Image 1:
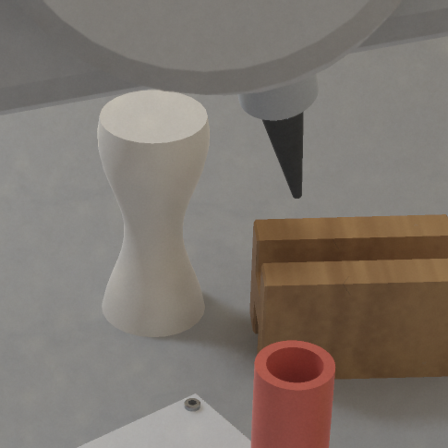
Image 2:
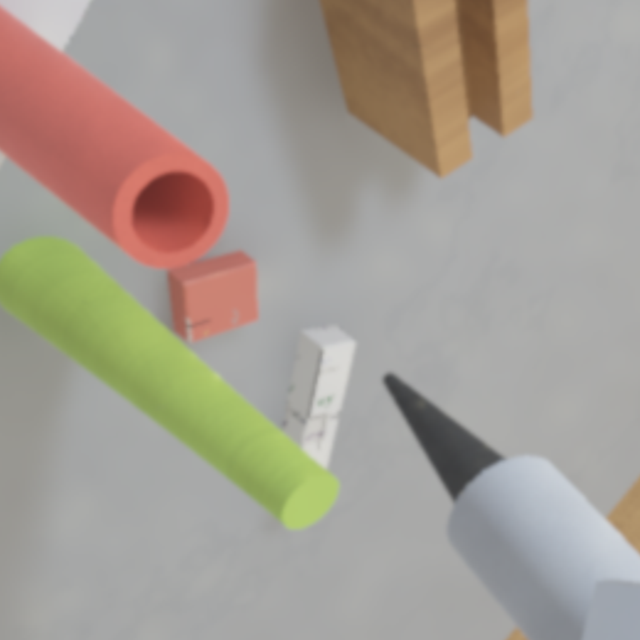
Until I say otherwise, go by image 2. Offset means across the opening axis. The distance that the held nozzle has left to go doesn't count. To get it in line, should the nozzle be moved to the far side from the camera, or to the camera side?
To the far side from the camera, 2.3 mm.
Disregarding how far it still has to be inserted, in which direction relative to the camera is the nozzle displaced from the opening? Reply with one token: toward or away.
toward
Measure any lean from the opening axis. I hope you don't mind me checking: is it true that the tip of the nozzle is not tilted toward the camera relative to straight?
Yes
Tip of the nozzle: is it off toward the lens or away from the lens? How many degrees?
Away from the lens, 16°
